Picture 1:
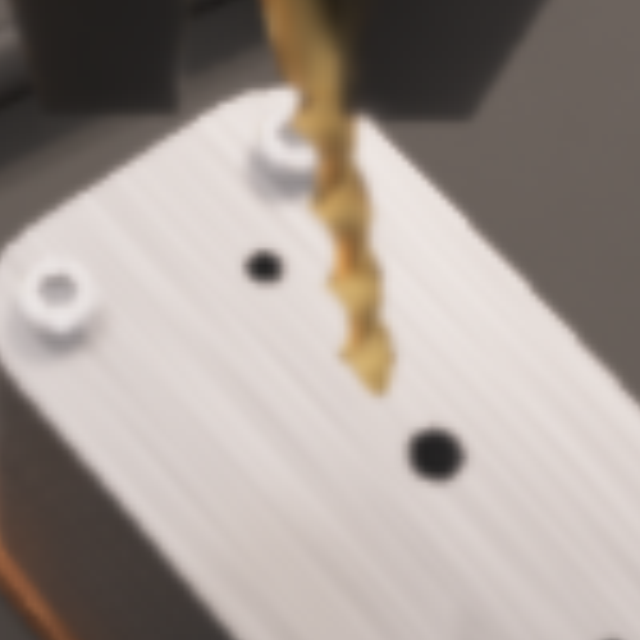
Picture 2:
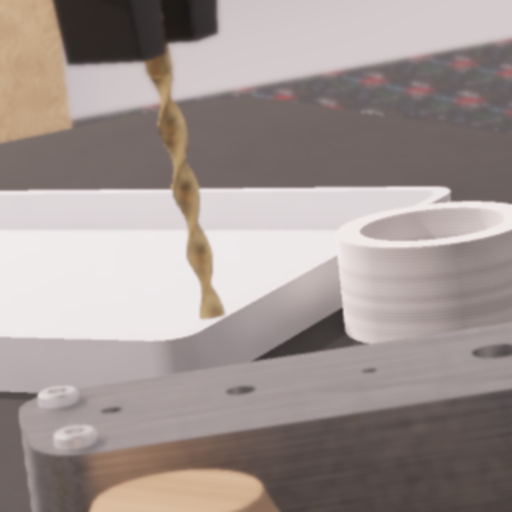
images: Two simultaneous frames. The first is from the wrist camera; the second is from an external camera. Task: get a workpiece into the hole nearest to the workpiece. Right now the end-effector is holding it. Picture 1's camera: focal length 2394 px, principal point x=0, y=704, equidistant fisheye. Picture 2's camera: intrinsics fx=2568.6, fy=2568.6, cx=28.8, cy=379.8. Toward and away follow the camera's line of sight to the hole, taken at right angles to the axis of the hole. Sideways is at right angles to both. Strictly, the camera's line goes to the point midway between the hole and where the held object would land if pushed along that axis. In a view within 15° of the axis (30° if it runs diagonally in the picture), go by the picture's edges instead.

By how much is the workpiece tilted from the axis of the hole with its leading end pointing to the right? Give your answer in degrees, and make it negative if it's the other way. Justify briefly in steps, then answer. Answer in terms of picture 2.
Leading end at x=212, y=316
30 mm back along its center line: x=164, y=94
If it were straight, that would be at x=185, y=79
The difference has a component of 21.5 px to the left
At about 8.29 px/mm, that's 21.5 / 8.29 = 2.6 mm
Its rear end leans asin(2.6 / 30) = 5° that way, so its leading end points to the right
Answer: 5
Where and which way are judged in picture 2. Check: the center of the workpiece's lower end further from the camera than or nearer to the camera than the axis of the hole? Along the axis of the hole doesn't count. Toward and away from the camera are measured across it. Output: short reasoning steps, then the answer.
Picture 2: leading end at x=212, y=316, hole at x=241, y=390
Picture 1: leading end at x=369, y=375, hole at x=435, y=454
Let g be the gap along the axis, d the offset away from picture 2's camera, and s the offset to the right in picture 2
s ≈ -2.5 mm
In picture 2 it looks 9.6 mm out along the axis: 0.96 g + 0.27 d = 9.6
In picture 1 it looks -5.2 mm across the axis (right is positive): 0.61 d + 0.79 s = -5.2
Solving: g = 11.5 mm, d = -5.3 mm
Answer: Nearer
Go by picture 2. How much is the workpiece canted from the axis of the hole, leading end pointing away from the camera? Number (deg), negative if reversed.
11
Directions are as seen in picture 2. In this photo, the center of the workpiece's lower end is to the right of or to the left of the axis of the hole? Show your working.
Leading end at x=212, y=316, hole at x=241, y=390
Gap along the axis ≈ 11.4 mm
Pushed straight in, it lands at x=222, y=403
Its miss has a component of 19.7 px to the left
Scale that way ≈ 7.9 px/mm
Offset = 19.7 / 7.9 = 2.5 mm
Answer: Left
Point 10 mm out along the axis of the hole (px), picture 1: x=463, y=381
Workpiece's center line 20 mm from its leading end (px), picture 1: x=339, y=204
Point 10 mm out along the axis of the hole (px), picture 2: x=232, y=314
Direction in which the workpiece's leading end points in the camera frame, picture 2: [0.22, 0.88, 0.43]
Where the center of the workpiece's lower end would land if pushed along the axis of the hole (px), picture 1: x=344, y=459
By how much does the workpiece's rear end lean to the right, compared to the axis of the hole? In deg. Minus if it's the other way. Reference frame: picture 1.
-11
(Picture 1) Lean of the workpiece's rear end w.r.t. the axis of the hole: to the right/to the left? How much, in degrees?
11° left
